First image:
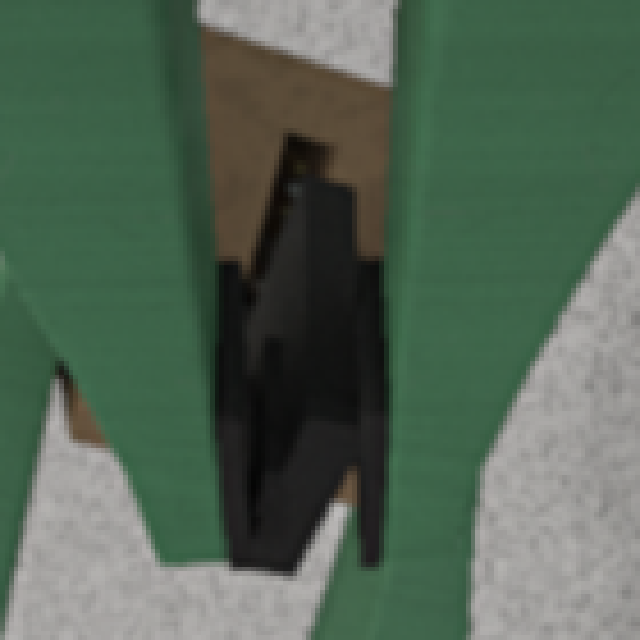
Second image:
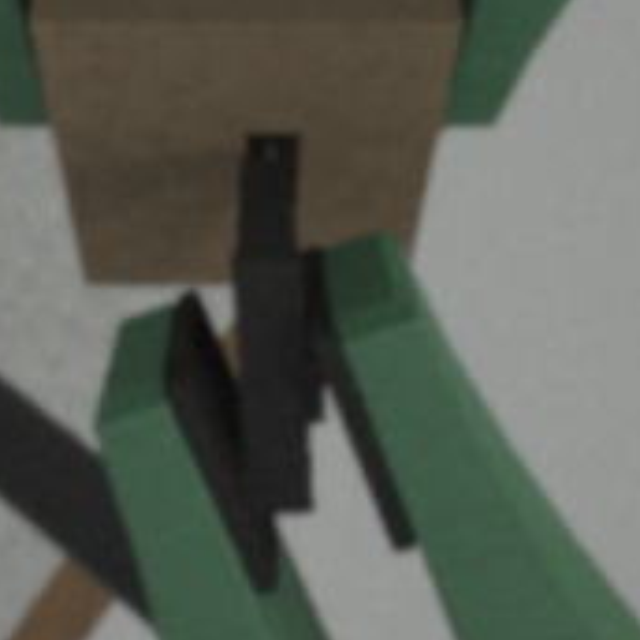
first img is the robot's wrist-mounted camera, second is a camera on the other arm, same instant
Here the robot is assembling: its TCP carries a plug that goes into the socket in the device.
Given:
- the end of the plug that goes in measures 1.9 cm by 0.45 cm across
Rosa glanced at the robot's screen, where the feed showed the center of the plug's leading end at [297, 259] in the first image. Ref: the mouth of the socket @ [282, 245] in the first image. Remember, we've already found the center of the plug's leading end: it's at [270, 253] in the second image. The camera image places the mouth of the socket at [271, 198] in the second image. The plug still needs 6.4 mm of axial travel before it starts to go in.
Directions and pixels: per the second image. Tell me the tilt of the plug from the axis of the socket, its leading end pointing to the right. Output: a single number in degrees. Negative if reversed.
0
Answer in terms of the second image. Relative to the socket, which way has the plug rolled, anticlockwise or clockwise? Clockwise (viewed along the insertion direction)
anticlockwise
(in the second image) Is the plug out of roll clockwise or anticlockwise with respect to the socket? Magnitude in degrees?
anticlockwise, 4°
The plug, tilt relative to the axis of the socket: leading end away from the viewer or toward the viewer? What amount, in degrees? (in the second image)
away, 34°
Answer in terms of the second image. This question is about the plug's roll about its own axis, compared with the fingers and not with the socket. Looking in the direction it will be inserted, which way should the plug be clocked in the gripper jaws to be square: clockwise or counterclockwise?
Counterclockwise
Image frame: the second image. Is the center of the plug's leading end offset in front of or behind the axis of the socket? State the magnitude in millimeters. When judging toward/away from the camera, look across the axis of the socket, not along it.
0 mm
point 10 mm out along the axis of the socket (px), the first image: [303, 266]
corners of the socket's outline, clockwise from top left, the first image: [286, 130], [338, 146], [278, 353], [229, 340]
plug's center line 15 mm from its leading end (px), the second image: [272, 320]
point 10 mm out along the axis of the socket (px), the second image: [272, 285]
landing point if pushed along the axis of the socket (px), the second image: [269, 198]
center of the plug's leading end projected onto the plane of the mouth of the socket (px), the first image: [284, 246]
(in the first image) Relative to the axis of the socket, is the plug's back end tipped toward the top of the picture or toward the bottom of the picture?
down
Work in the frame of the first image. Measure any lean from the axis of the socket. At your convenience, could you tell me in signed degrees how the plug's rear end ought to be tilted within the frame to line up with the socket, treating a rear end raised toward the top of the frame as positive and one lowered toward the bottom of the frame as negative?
+33°
